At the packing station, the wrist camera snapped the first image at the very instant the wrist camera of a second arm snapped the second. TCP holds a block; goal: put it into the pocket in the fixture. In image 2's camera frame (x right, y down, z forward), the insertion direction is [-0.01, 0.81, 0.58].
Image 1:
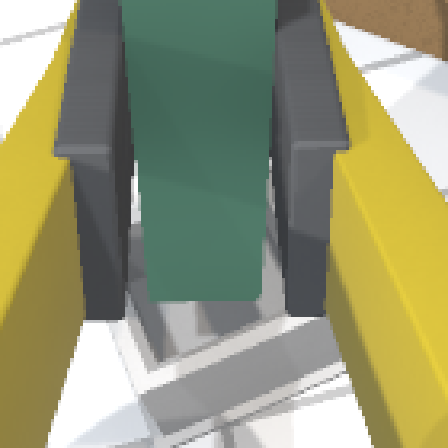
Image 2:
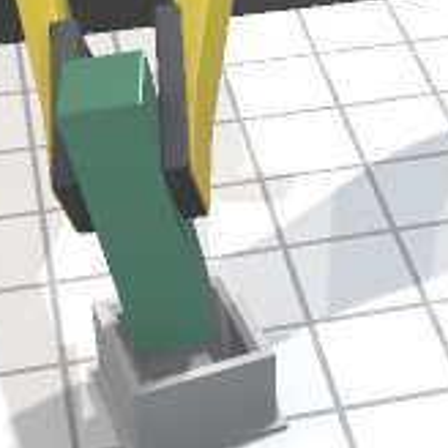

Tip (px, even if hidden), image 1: (204, 255)
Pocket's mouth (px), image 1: (199, 262)
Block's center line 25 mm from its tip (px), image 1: (202, 158)
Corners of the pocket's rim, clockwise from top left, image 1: (102, 230), (242, 171), (303, 295), (154, 359)
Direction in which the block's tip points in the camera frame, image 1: [0.02, 0.67, 0.75]
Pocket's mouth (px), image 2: (181, 327)
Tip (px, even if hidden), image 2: (176, 321)
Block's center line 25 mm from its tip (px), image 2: (152, 245)
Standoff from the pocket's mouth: 0.21 cm
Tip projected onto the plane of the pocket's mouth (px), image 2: (176, 328)
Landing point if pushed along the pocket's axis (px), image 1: (206, 261)

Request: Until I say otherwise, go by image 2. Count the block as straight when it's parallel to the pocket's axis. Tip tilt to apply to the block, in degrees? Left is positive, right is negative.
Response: +9°

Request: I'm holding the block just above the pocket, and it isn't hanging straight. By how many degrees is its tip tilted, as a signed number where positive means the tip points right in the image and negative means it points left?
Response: 9°

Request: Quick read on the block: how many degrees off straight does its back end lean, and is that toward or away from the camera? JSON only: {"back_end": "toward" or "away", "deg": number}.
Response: {"back_end": "toward", "deg": 5}

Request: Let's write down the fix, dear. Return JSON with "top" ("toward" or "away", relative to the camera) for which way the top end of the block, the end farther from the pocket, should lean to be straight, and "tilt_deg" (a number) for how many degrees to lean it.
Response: {"top": "away", "tilt_deg": 5}

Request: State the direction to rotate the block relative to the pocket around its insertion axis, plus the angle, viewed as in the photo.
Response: counterclockwise, 20°

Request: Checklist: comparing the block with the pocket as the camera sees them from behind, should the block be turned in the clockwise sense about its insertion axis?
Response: No

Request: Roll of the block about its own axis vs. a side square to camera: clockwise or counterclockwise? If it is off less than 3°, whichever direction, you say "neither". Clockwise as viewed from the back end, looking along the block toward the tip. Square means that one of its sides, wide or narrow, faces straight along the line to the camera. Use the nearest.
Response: Clockwise

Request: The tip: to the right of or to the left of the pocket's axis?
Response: Left

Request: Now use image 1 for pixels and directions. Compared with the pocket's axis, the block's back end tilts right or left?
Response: Right

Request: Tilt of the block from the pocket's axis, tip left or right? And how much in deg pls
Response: Left, 10°
